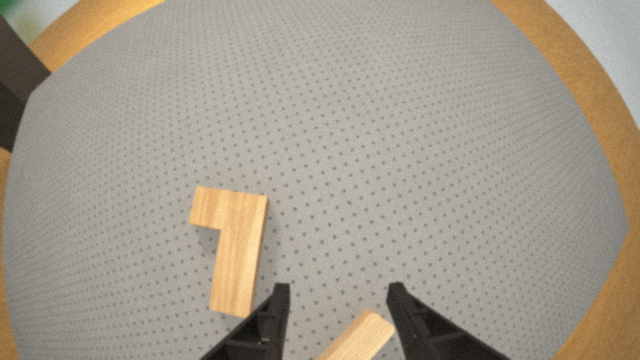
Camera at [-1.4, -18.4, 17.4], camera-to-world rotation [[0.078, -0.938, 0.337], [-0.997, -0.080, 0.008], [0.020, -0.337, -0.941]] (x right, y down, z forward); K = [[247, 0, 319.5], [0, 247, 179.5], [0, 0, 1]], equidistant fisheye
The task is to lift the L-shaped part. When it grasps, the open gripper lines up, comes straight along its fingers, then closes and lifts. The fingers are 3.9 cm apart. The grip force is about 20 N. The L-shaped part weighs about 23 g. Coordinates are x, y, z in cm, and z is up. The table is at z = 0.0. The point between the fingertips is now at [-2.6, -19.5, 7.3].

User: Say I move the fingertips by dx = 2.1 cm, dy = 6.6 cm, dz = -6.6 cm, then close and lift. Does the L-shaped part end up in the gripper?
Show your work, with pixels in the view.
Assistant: Open fingertips: [211, 239] and [263, 243]
Their height above the table: 0.7 cm
Way in: clear.
The fingers overlap it by 0.7 cm from their tips.
Width at the pads: 2.9 cm
Once gripped, the pads press on it about 5° from head-on.
Weight: about 23 g
Center of mass: [232, 242]
The pads can hold that.
Answer: Yes.

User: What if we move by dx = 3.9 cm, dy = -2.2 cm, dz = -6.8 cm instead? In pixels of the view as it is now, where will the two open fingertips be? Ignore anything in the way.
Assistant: [337, 227] and [391, 227]

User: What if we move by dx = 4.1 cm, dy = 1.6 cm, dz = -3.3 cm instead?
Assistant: [274, 208] and [344, 210]

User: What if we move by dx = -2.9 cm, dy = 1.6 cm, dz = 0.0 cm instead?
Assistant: [246, 352] and [341, 357]

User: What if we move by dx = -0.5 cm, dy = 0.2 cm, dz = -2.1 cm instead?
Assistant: [288, 297] and [369, 297]

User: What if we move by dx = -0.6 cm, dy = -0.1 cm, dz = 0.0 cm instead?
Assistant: [292, 309] and [388, 307]

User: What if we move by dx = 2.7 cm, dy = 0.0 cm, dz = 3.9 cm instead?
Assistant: [285, 205] and [429, 206]

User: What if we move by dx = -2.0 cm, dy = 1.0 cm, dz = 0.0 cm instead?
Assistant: [263, 336] and [360, 339]

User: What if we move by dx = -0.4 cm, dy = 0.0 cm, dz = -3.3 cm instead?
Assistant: [295, 293] and [369, 293]
